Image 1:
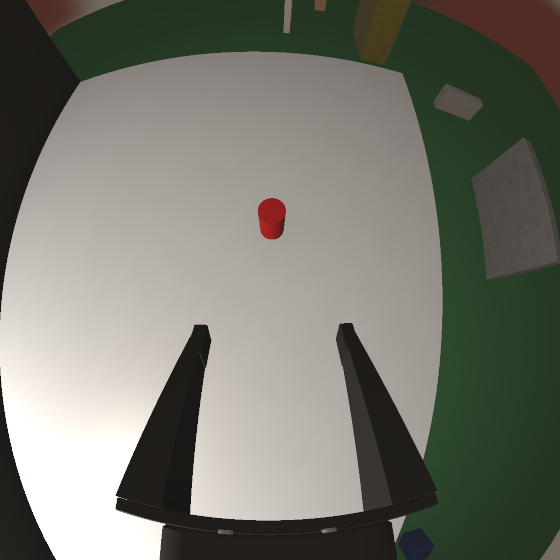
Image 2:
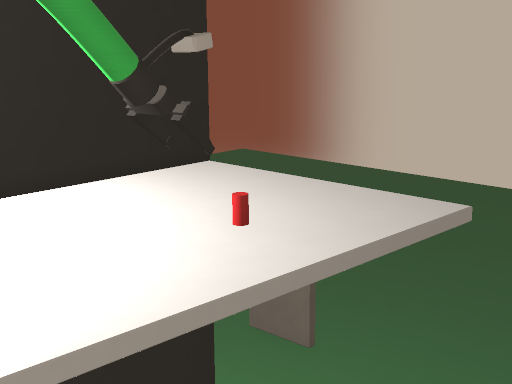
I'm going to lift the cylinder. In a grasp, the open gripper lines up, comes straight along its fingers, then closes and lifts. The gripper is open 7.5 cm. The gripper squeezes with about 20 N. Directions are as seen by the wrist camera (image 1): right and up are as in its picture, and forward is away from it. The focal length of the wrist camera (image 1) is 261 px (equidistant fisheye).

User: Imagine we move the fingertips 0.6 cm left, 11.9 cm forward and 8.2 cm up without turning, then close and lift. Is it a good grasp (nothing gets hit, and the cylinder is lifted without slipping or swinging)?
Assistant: No.

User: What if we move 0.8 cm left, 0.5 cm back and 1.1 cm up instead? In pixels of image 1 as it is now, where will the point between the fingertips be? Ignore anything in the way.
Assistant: (258, 316)

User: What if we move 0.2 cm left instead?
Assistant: (269, 333)

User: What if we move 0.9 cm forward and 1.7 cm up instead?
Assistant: (273, 302)

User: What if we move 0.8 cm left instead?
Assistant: (259, 333)
